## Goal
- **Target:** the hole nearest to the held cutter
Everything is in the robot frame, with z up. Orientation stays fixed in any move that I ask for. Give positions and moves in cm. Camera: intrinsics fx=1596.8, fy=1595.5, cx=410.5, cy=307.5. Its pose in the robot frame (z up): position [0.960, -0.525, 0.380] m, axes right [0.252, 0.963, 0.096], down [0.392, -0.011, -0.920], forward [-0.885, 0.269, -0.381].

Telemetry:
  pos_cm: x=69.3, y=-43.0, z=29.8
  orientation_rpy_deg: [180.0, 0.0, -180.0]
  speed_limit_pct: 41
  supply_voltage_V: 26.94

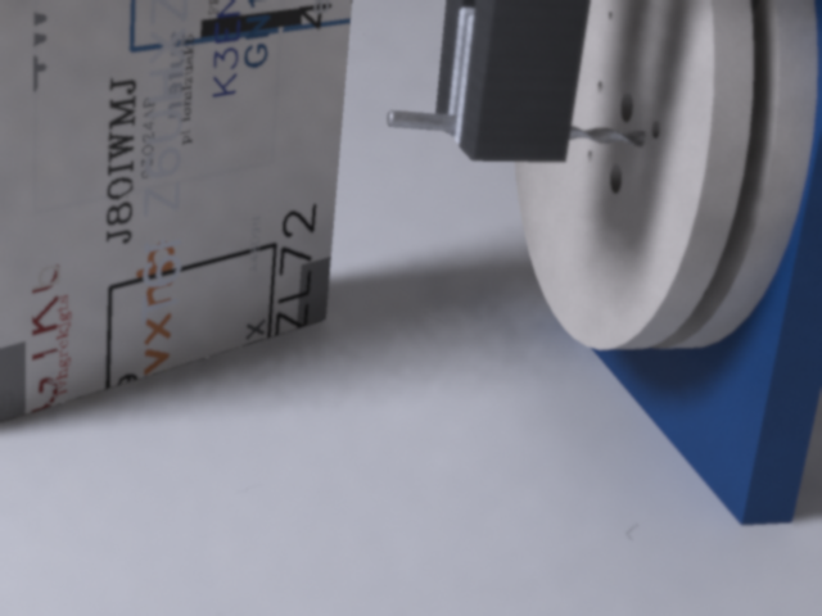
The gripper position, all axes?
x=69.3, y=-43.0, z=29.8
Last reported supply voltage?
26.94 V
